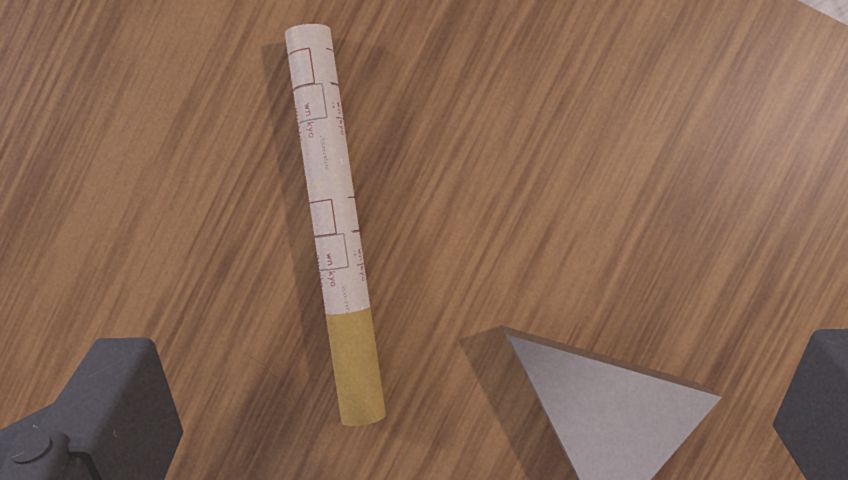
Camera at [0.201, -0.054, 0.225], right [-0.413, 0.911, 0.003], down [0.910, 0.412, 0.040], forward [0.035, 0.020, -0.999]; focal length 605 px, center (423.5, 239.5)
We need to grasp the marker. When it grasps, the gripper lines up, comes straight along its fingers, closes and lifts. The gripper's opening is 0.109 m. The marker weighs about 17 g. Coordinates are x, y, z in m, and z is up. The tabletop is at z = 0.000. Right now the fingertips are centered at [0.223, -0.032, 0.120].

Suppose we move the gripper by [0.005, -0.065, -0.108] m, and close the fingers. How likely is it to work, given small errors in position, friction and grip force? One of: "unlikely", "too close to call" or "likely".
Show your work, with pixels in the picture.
Open fingertips: [122, 239] and [432, 235]
Their height above the table: 0.012 m
Way in: clear.
The fingers overlap it by 0.011 m from their tips.
Width at the pads: 0.016 m
Once gripped, the pads press on it about 5° from head-on.
Weight: about 17 g
Center of mass: [336, 228]
The pads can hold that.
Answer: likely
